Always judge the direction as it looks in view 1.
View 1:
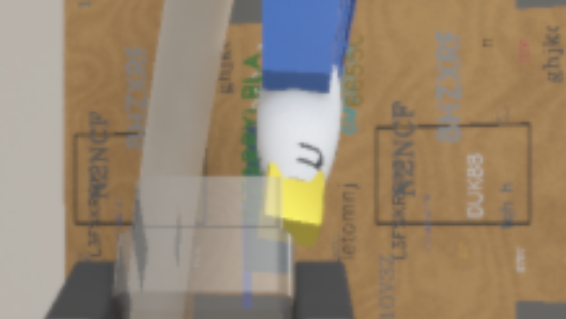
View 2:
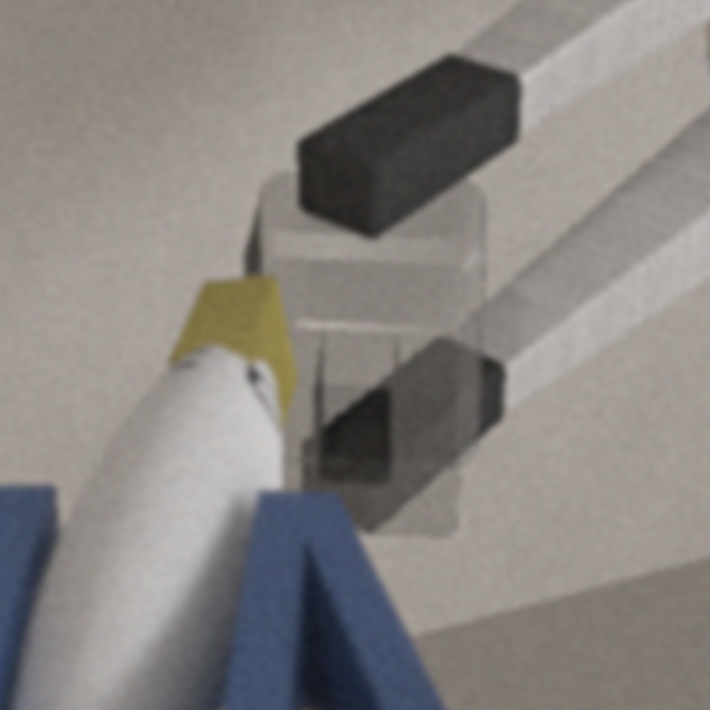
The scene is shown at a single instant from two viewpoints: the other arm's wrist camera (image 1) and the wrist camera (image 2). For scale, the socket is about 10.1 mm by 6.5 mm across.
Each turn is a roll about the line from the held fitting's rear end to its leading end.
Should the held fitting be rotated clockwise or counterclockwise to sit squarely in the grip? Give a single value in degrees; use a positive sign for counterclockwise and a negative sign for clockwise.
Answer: 10
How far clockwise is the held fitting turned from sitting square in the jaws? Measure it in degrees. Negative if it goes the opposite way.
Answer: 10
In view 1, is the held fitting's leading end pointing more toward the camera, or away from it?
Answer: Toward
